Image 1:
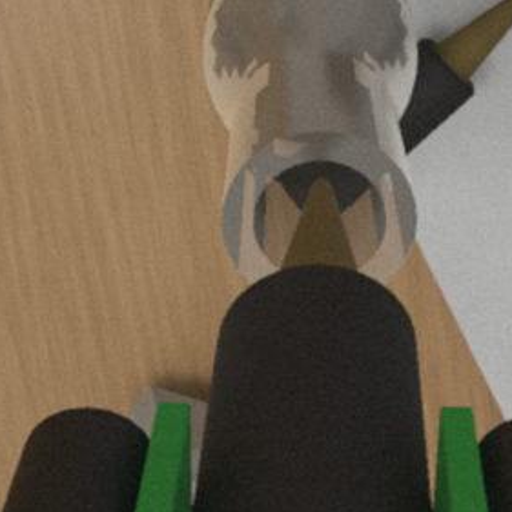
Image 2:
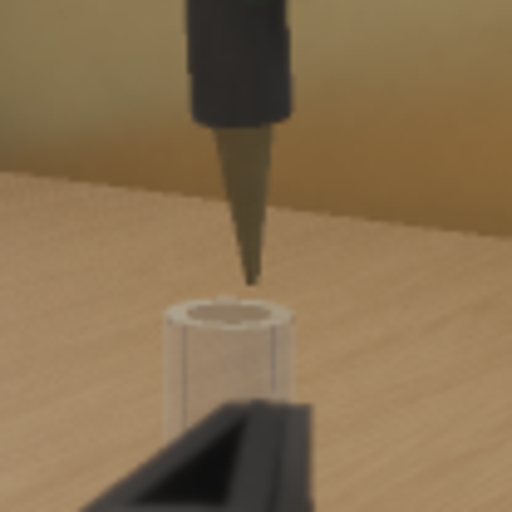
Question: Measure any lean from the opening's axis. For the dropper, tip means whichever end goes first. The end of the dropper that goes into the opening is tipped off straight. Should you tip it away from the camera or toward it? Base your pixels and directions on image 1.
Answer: away

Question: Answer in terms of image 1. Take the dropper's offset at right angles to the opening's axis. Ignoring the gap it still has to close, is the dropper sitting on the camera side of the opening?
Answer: Yes

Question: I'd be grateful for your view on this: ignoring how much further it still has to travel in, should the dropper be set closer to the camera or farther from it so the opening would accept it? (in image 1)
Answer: farther

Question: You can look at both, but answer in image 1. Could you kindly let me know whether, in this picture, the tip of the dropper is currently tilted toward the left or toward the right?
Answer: The tip is tilted toward the right.

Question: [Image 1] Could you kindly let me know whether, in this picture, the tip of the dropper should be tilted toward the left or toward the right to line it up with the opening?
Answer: The tip should be tilted toward the left.

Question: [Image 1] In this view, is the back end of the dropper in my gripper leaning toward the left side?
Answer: Yes
